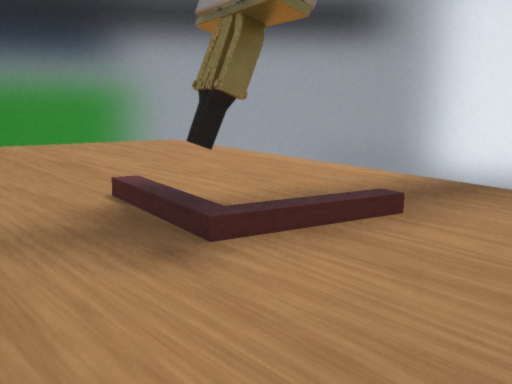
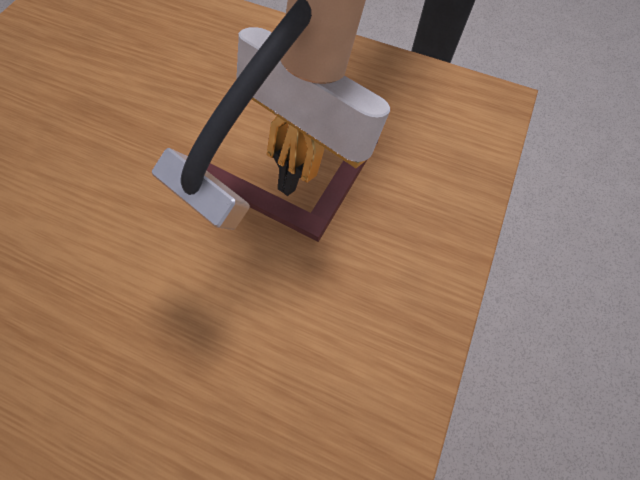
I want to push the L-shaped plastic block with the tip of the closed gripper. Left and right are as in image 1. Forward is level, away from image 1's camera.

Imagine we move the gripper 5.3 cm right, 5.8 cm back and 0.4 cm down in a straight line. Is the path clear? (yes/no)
yes
